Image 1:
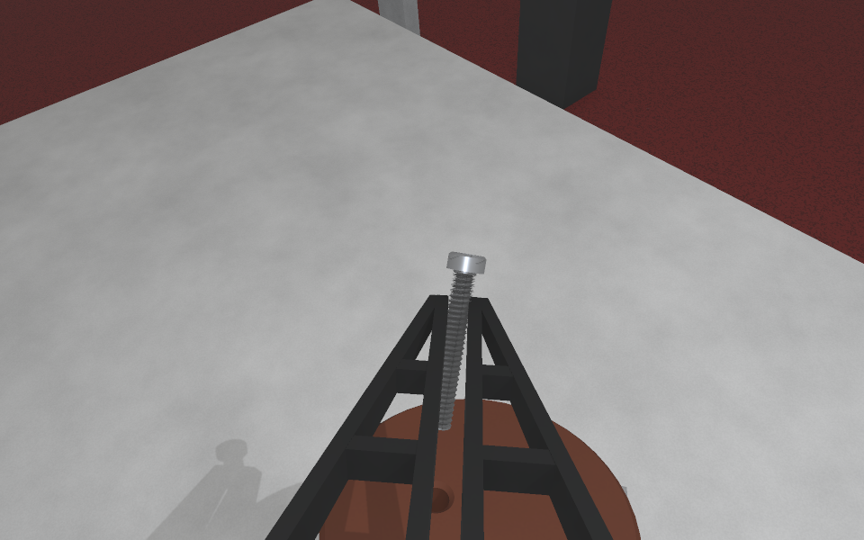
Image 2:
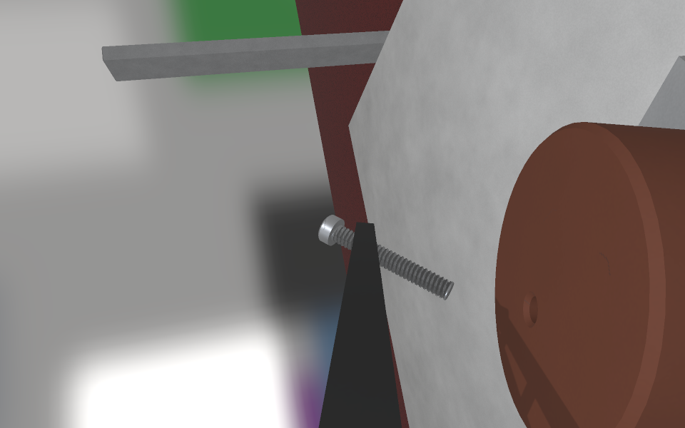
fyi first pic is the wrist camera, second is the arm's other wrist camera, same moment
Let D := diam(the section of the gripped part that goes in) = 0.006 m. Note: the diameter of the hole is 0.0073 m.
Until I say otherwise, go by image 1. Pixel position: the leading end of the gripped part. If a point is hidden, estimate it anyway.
[438, 426]

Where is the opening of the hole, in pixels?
[435, 496]

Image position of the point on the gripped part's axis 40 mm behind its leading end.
[465, 266]

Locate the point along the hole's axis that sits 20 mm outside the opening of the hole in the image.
[437, 443]

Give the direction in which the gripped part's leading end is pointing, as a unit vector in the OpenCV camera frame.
[-0.16, 0.99, 0.05]

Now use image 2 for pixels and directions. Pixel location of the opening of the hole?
[530, 309]

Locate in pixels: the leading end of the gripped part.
[449, 291]

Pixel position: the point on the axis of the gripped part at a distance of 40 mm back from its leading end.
[333, 231]

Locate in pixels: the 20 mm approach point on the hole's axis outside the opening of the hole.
[456, 302]

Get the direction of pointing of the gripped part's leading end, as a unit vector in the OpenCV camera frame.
[0.83, 0.41, -0.38]

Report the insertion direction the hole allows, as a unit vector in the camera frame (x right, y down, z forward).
[1.00, 0.09, -0.03]

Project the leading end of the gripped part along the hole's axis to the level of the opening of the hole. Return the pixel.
[525, 298]

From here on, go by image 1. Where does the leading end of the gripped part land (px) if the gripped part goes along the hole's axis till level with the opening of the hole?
[436, 482]

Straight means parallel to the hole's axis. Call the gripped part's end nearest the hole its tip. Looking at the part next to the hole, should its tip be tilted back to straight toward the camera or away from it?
Its tip should be tilted back away from the camera.

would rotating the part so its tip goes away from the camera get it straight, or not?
yes

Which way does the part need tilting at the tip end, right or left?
Right

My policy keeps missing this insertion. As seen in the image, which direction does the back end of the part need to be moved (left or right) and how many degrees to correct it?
Left, 7 degrees

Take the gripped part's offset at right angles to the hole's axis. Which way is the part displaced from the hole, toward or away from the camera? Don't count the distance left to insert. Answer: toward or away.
away

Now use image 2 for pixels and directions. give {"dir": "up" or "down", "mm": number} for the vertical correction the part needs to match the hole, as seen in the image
{"dir": "down", "mm": 2.8}

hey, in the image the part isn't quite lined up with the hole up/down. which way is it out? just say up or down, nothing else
up
